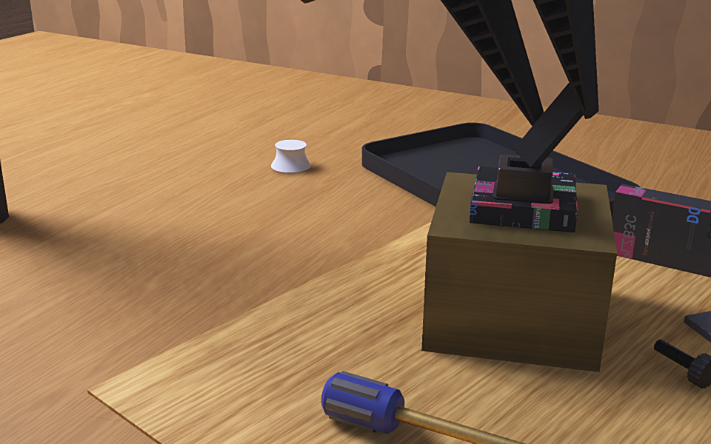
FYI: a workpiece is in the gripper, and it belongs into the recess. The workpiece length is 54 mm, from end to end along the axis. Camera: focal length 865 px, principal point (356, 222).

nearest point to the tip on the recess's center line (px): (526, 155)
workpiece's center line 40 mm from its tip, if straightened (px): (531, 93)
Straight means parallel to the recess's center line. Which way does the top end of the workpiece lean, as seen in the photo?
Right
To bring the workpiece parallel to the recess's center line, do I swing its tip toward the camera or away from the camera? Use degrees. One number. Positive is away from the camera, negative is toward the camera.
-1
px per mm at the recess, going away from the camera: 0.6
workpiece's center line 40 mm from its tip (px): (569, 106)
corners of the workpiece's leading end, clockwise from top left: (513, 150), (521, 150), (537, 166), (530, 166)
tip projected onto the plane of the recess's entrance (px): (524, 166)
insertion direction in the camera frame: [-0.01, 0.91, 0.41]
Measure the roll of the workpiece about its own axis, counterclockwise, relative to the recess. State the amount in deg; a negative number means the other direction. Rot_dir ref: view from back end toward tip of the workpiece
-32
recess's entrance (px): (525, 163)
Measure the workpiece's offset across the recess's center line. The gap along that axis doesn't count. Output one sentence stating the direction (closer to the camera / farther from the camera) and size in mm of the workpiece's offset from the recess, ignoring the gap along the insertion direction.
The workpiece is 6 mm closer to the camera.
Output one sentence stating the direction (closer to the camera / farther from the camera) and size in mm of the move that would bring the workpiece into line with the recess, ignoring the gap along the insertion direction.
Move it 6 mm farther from the camera.
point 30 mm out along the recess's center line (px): (530, 115)
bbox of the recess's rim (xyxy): [509, 158, 541, 168]
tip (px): (525, 158)
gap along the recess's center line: 5 mm
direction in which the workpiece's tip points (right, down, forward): [-0.54, 0.71, 0.46]
